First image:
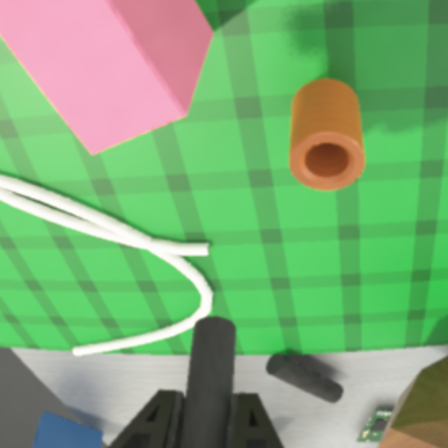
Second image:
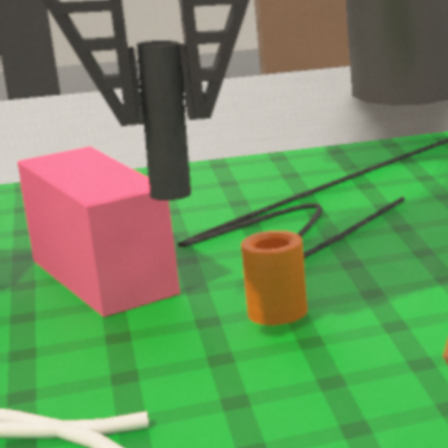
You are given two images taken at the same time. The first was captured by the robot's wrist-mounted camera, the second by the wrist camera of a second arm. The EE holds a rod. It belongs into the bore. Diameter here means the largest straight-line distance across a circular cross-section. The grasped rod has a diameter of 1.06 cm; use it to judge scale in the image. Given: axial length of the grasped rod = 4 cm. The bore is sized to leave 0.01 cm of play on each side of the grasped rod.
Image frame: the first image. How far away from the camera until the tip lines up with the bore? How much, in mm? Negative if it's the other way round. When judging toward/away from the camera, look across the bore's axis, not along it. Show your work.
The first image: tip at [215, 328], bore at [327, 163]
The second image: tip at [170, 194], bore at [271, 241]
Let g be the gap along the axis, d the offset away from the first image's camera, and s the offset to the right in the first image
s ≈ -24.1 mm
In the first image it looks 39.0 mm out along the axis: 0.64 g + 0.76 d + 0.11 s = 39.0
In the second image it looks 14.7 mm out along the axis: 0.93 g - 0.37 d - 0.01 s = 14.7
Solving: g = 28.0 mm, d = 31.2 mm
Answer: -31.2
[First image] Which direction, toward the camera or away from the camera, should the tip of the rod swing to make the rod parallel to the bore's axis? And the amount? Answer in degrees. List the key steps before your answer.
Tip at [215, 328]
30 mm back along its center line: [206, 441]
If it were straight, that would be at [202, 442]
The difference has a component of 1.9 px toward the camera
At about 1.66 px/mm, that's 1.9 / 1.66 = 1.1 mm
Its rear end leans asin(1.1 / 30) = 2° that way, so its tip points away from the camera
Answer: toward, 2°
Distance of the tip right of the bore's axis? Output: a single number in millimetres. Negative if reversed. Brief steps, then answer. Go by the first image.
Tip at [215, 328], bore at [327, 163]
Gap along the axis ≈ 28.0 mm
Pushed straight in, it lands at [226, 243]
Its miss has a component of 94.4 px left
Scale that way ≈ 3.92 px/mm
Offset = 94.4 / 3.92 = 24.1 mm
Answer: -24.1
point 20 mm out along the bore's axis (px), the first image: [329, 224]
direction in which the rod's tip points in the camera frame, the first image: [-0.05, -0.62, 0.78]
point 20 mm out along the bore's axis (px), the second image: [266, 179]
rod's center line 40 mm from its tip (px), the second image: [158, 45]
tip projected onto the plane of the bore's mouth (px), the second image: [182, 290]
